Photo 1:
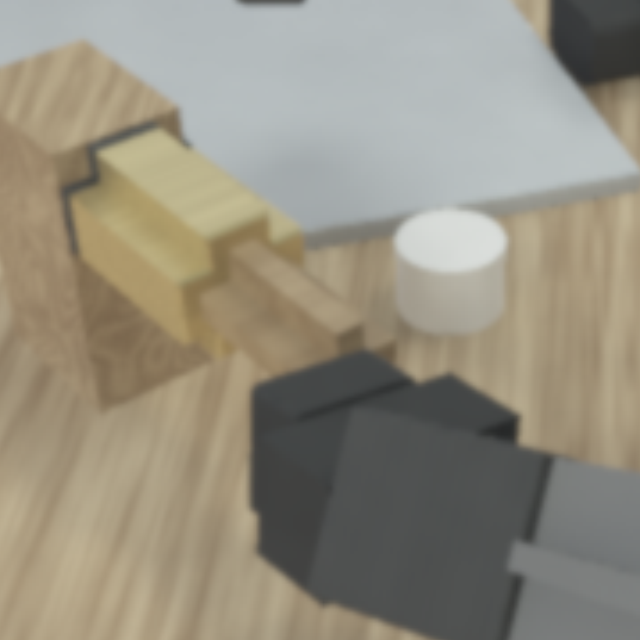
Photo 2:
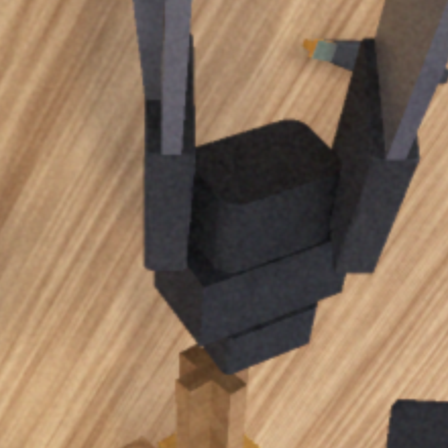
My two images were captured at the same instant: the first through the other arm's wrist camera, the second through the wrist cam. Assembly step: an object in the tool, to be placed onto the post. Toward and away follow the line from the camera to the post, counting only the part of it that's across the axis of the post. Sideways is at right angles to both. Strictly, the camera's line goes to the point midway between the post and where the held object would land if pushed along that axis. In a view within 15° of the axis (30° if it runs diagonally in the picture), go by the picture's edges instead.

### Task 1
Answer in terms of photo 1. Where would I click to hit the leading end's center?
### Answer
[309, 429]
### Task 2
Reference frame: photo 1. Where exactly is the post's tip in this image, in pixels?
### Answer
[352, 372]
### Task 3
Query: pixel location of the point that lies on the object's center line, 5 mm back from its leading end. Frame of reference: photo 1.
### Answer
[329, 442]
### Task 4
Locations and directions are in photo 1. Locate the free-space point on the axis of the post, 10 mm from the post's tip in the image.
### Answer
[391, 403]
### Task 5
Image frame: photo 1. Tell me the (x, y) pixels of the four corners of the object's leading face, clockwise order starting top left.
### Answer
[249, 383], [370, 345], [363, 470], [247, 513]
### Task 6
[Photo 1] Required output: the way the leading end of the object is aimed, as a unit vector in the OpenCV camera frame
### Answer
[-0.67, -0.43, 0.61]
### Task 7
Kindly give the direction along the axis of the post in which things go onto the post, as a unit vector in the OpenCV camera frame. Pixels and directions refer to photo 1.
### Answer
[-0.65, -0.51, 0.56]
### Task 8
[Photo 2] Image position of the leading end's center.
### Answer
[243, 326]
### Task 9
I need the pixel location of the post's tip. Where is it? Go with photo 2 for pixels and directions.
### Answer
[213, 368]
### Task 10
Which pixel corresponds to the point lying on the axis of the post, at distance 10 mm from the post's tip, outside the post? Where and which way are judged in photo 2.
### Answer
[214, 334]
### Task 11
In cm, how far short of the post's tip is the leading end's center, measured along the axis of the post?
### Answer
0.39 cm
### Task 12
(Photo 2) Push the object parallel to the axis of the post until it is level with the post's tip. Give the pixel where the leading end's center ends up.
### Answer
[242, 339]
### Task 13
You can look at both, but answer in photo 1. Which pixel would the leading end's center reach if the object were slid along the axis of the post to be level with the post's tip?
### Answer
[294, 416]
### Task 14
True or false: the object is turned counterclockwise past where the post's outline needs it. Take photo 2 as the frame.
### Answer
False
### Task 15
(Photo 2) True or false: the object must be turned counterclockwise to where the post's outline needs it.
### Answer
True
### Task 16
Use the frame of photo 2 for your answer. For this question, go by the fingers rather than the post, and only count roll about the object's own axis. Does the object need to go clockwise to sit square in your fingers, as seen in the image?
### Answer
Yes
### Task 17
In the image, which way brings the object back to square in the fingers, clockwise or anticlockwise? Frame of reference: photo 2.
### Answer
clockwise
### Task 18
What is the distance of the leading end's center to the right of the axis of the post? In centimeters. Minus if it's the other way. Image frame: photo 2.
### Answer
0.62
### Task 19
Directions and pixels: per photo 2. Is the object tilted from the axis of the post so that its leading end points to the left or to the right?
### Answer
left
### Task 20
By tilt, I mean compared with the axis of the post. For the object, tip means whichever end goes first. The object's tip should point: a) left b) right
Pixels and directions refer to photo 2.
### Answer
b
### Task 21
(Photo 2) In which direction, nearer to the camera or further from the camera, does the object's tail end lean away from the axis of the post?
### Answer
nearer
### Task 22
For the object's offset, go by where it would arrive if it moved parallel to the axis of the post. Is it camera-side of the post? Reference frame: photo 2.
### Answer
No.
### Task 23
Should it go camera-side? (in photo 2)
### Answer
Yes.
